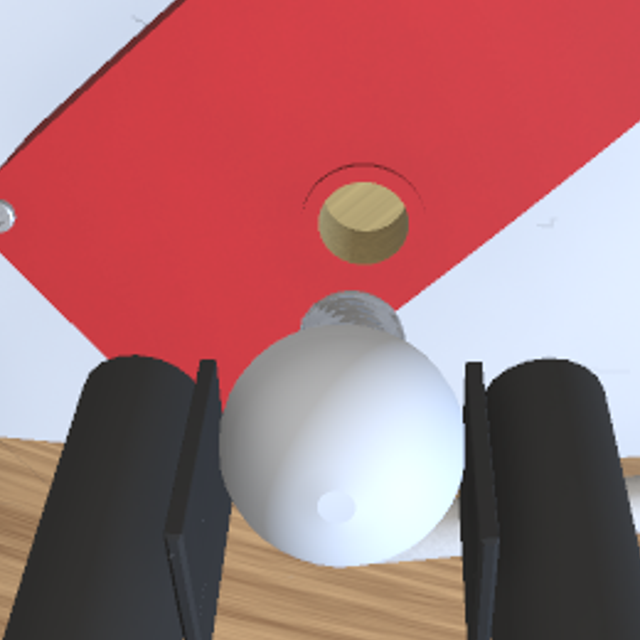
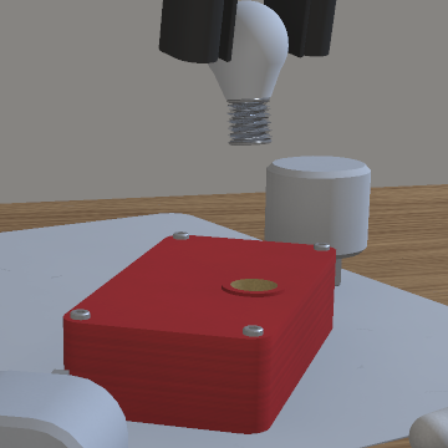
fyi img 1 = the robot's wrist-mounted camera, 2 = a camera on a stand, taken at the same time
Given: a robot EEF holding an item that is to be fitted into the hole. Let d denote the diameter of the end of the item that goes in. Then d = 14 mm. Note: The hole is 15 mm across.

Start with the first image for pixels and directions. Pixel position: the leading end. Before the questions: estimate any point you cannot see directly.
(352, 337)
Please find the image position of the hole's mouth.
(363, 224)
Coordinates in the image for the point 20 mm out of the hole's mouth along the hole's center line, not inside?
(360, 277)
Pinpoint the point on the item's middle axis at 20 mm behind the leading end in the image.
(346, 404)
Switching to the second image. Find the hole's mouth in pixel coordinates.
(254, 284)
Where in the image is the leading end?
(250, 143)
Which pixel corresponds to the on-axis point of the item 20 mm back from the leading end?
(247, 78)
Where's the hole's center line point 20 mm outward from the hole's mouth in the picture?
(255, 223)
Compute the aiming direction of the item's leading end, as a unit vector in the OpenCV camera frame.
[0.05, 0.97, 0.22]
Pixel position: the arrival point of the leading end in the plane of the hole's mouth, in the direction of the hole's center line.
(246, 282)
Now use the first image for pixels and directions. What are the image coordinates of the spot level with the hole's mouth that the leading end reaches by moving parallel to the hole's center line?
(360, 205)
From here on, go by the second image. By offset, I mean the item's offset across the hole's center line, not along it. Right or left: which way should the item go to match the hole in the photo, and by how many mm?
Right, 2 mm
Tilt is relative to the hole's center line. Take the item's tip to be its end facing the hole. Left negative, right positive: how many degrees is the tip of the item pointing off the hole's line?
4°
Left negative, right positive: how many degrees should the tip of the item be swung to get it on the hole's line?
-4°
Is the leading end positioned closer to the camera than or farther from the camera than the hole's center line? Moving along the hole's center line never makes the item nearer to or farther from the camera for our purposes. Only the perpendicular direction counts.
Farther
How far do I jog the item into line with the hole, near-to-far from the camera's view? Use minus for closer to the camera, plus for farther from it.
-2 mm
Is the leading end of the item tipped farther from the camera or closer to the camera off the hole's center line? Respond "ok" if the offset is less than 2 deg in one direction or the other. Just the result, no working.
Closer
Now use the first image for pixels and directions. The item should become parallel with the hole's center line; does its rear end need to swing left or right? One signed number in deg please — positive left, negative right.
-1
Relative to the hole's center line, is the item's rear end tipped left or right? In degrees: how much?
1 deg left
